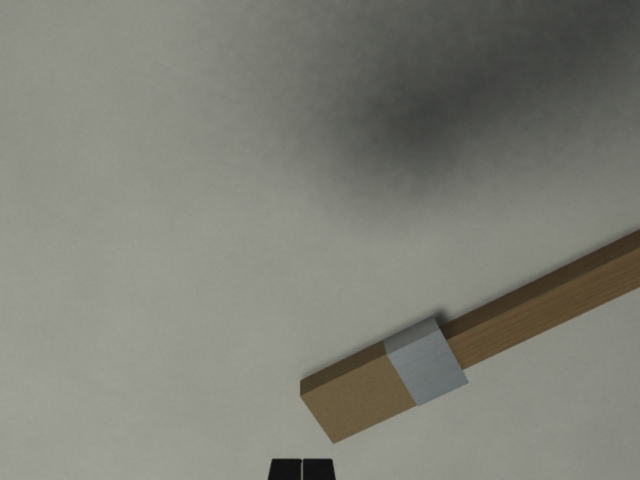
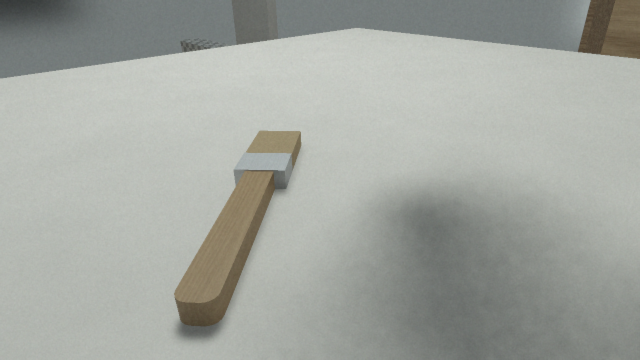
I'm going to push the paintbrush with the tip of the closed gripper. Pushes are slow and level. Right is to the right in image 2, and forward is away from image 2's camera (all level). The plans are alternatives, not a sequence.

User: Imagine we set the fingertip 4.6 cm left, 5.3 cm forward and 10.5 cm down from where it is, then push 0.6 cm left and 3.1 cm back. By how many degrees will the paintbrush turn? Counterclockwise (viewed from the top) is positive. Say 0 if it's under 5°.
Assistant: 0

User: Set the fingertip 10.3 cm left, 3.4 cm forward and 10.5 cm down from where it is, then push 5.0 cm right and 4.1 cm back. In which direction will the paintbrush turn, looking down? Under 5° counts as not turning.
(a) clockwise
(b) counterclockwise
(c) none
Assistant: a

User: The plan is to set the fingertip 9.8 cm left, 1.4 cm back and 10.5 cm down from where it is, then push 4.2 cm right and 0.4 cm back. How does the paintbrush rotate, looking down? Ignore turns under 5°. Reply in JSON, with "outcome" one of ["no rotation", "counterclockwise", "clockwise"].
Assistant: {"outcome": "clockwise"}

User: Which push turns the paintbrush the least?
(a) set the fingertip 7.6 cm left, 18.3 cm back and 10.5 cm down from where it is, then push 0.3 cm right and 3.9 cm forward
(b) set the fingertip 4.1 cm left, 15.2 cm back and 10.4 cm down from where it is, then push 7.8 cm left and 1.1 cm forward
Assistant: (a)

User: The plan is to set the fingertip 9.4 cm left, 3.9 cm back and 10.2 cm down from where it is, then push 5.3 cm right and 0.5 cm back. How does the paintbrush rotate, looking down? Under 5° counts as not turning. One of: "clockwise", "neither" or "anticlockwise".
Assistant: clockwise

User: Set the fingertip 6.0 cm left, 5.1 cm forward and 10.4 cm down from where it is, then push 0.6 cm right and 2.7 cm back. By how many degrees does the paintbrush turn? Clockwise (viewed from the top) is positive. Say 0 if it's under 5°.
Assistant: 0
